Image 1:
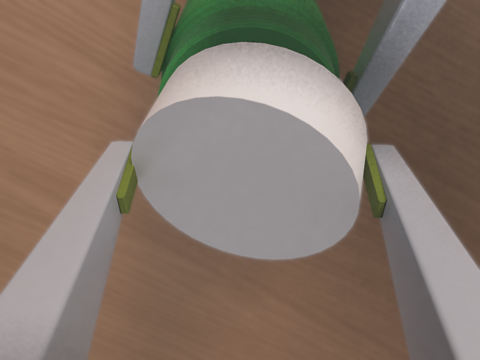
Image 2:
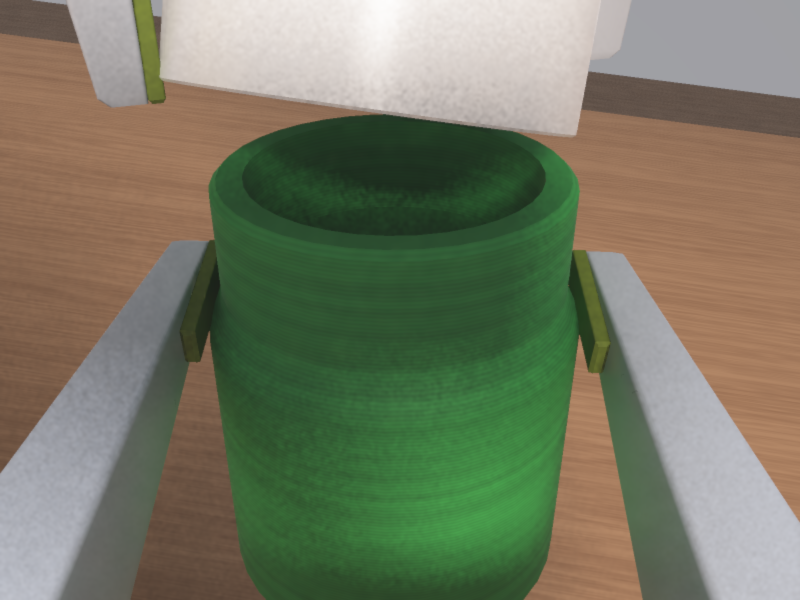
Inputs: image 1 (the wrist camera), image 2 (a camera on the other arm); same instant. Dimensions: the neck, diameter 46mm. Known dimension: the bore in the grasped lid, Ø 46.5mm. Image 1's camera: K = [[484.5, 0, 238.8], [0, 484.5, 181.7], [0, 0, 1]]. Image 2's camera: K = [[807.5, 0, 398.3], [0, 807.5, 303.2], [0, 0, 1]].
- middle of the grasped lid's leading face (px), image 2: [370, 108]
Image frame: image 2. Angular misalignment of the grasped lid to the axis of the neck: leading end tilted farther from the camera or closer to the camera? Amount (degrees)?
17° closer
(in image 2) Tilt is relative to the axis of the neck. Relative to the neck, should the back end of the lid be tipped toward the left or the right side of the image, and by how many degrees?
Toward the left side, 8 degrees
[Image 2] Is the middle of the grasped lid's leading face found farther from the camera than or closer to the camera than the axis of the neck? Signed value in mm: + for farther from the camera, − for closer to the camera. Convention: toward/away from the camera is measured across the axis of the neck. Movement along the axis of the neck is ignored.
-0.2
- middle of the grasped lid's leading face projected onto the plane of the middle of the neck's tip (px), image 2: [371, 170]
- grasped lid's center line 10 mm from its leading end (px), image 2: [381, 21]
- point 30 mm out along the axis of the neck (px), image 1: [247, 185]
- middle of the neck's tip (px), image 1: [248, 116]
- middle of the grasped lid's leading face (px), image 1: [260, 134]
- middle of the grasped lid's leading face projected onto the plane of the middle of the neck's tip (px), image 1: [260, 119]
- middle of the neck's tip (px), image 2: [394, 169]
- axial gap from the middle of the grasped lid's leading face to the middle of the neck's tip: 7.9 mm
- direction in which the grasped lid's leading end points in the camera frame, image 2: [-0.13, 0.96, 0.24]
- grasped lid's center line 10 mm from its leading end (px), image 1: [250, 163]
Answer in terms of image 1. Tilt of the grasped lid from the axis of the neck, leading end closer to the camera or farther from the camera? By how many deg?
13° closer
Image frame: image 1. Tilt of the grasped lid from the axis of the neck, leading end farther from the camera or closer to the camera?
closer
